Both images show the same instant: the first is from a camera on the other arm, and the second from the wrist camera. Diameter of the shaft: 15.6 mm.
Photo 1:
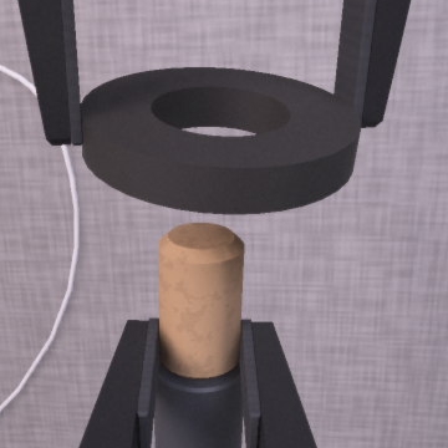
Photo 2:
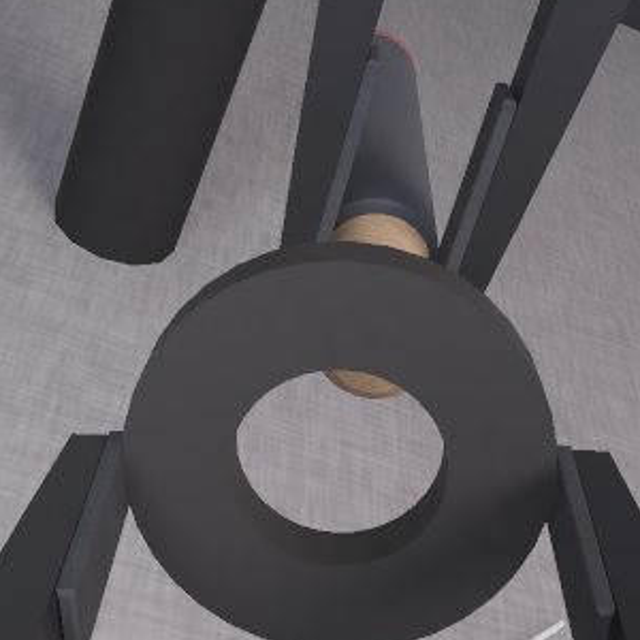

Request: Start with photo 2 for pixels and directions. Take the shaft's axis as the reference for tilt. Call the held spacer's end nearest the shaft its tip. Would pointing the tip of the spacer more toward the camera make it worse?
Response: No

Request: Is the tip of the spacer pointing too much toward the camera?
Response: No

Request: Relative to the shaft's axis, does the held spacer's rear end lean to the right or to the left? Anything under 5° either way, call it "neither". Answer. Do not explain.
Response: neither

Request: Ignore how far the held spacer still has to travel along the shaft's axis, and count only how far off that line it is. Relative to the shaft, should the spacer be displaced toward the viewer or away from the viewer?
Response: Toward the viewer

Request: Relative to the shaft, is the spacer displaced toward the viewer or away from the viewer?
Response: Away from the viewer
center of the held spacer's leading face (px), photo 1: (217, 151)
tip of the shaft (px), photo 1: (201, 235)
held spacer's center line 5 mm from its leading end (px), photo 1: (219, 124)
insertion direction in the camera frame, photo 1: [-0.01, 0.87, 0.49]
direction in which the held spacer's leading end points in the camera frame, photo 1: [-0.05, 0.82, 0.57]
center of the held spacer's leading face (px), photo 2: (340, 441)
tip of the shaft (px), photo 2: (376, 350)
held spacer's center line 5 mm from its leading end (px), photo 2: (338, 460)
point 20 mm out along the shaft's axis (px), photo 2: (378, 434)
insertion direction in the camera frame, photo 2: [0.03, -0.53, 0.85]
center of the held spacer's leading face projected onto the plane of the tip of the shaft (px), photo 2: (341, 385)
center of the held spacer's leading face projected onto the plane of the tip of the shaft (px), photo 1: (216, 223)
